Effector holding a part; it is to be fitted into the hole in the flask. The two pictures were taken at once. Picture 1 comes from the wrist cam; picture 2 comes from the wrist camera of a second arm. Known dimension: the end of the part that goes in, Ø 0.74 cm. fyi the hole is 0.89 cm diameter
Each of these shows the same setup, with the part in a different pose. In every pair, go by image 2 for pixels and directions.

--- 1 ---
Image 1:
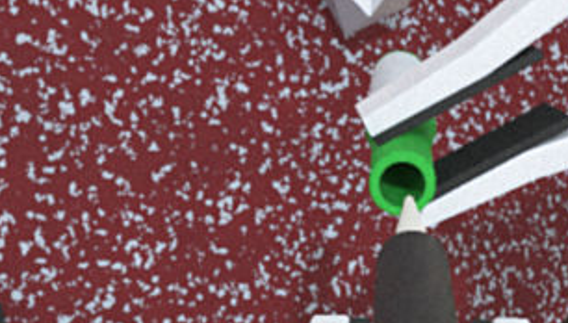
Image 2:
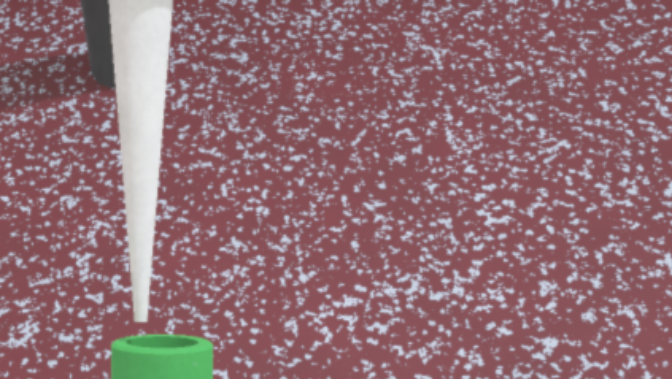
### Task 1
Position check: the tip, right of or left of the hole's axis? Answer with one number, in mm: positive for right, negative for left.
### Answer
-2.7
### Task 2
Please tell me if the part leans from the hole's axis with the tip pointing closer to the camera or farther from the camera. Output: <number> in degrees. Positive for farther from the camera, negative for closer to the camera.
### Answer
0
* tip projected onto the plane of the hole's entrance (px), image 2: [140, 342]

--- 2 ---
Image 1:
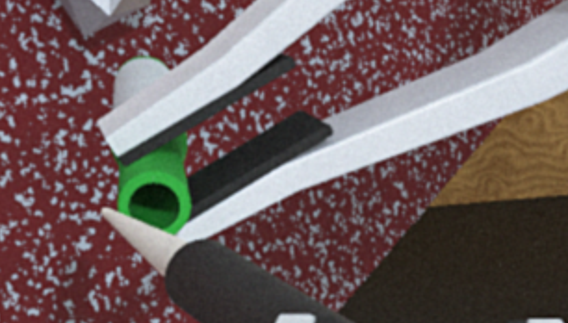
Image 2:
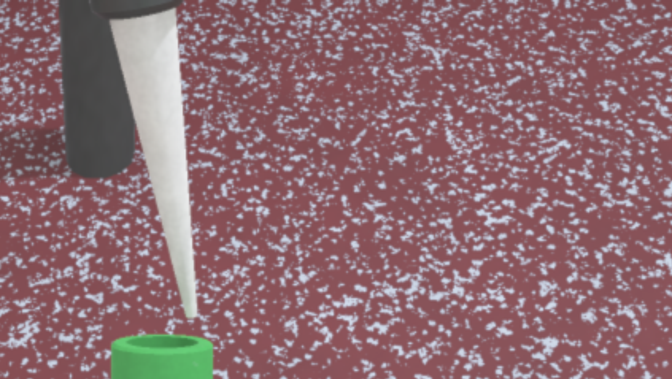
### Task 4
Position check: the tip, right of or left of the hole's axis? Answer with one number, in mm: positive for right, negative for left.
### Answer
3.7
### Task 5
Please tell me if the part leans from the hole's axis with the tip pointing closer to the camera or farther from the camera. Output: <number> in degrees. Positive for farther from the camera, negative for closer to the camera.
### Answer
19
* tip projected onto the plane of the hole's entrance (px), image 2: [191, 333]

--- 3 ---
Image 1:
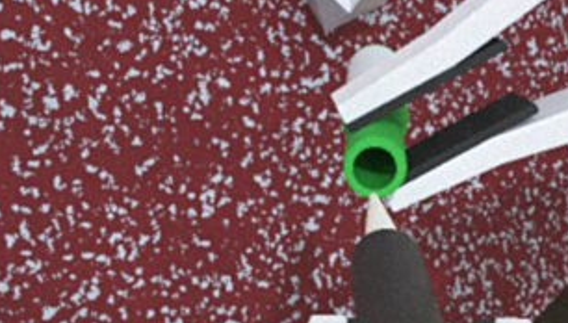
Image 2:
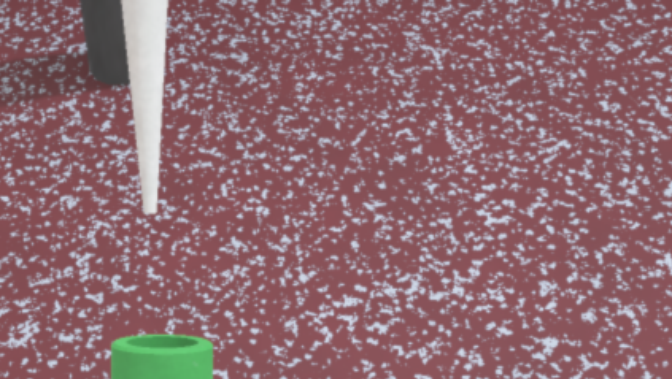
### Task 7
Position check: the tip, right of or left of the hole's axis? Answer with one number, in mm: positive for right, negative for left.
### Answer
-1.5
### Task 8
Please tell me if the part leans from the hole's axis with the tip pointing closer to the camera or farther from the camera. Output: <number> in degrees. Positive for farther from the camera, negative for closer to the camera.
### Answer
3
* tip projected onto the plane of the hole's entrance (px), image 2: [149, 340]

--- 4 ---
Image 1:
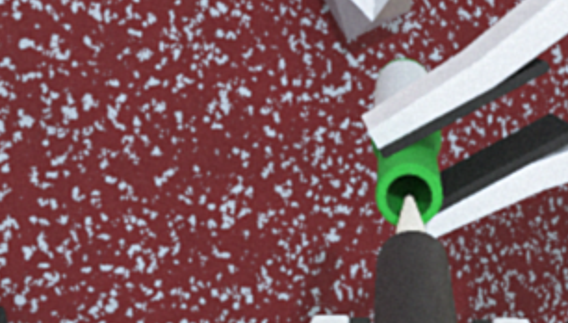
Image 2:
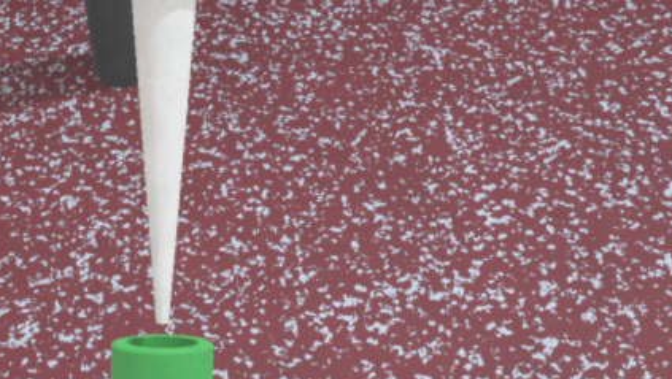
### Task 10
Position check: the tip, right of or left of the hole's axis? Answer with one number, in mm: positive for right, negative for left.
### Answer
0.0
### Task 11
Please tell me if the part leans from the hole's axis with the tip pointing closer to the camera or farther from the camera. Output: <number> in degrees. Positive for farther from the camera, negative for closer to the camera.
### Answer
0
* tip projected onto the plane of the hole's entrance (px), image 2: [162, 342]

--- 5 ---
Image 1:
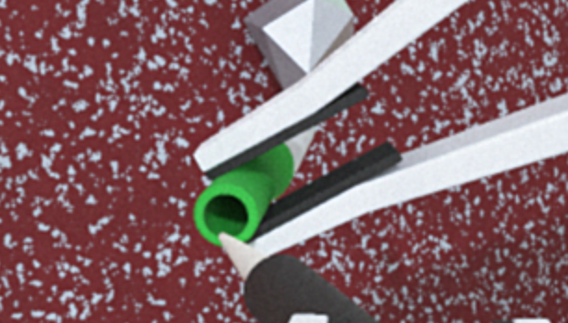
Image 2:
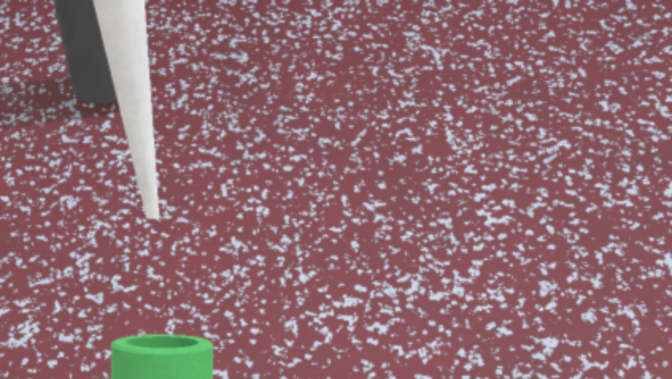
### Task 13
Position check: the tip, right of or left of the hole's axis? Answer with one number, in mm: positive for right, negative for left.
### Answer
-1.2
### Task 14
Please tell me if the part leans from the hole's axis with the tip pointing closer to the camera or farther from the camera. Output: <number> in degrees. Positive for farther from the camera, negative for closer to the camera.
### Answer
19
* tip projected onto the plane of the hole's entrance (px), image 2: [152, 343]
